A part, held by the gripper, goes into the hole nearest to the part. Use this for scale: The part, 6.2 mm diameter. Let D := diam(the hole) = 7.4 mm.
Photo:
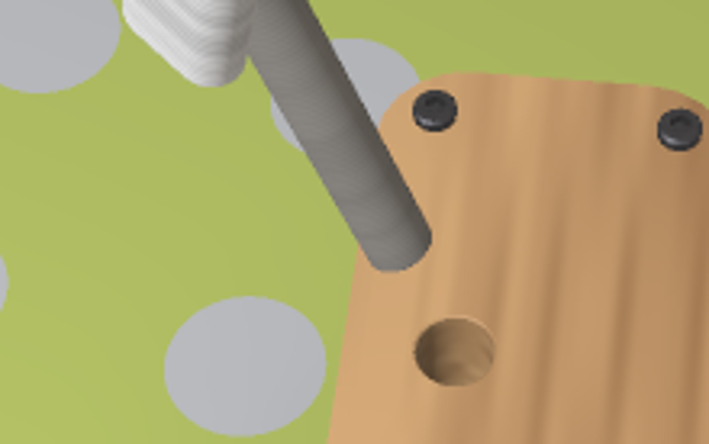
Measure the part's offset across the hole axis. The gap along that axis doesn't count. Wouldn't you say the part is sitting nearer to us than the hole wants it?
No

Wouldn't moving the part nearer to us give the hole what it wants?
Yes

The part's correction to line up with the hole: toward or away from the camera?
Toward

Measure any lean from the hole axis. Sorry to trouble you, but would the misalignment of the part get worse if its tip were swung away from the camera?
No

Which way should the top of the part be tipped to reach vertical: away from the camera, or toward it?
toward

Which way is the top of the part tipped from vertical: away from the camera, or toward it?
away

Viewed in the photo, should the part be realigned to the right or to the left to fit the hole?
Right

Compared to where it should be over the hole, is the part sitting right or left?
left

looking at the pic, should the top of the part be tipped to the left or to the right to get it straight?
right
